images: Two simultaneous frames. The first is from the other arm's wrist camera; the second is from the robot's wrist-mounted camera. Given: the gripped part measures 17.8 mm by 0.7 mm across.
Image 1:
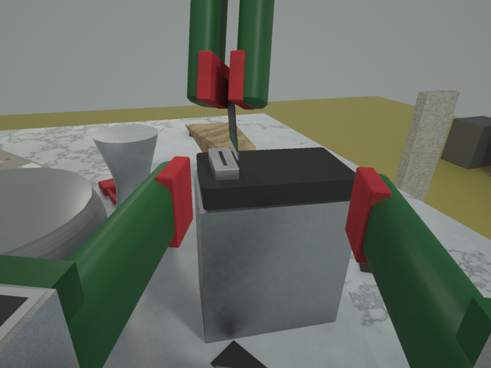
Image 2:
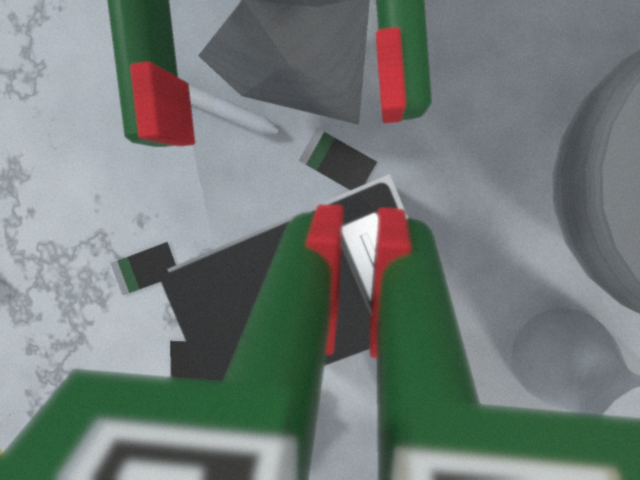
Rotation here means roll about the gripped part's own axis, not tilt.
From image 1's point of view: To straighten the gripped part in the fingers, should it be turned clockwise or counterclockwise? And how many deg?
Clockwise, 27 degrees
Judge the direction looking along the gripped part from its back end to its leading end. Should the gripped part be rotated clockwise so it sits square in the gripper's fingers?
Yes
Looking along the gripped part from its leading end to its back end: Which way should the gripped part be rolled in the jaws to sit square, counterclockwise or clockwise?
Counterclockwise
